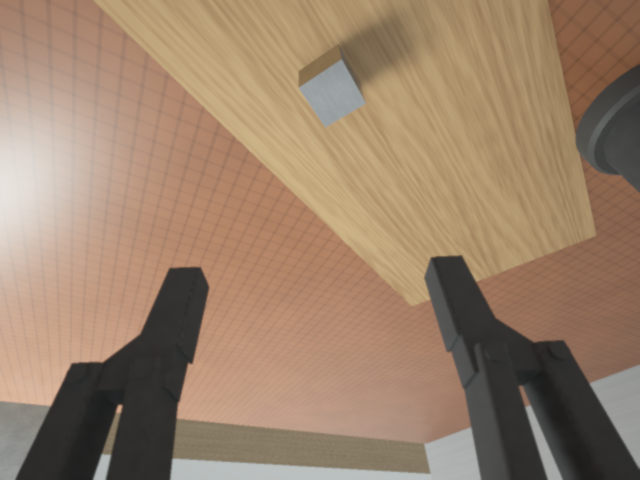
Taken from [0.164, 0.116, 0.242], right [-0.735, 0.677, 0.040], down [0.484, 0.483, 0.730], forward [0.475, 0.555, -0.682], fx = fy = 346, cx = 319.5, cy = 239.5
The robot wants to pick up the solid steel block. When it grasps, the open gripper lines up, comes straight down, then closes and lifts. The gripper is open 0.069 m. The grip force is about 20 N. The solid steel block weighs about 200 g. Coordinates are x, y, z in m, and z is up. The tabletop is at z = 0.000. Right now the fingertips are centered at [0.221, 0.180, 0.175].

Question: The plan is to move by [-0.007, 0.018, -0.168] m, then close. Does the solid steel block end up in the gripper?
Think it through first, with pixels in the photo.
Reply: Open fingertips: [282, 79] and [386, 75]
Their height above the table: 0.007 m
Way in: clear.
The fingers overlap it by 0.019 m from their tips.
Width at the pads: 0.039 m
Once gripped, the pads press on it about 10° from head-on.
Weight: about 200 g
Center of mass: [331, 86], 0.005 m horizontally from the middle of where it's gripped
The pads can hold that.
Answer: Yes.
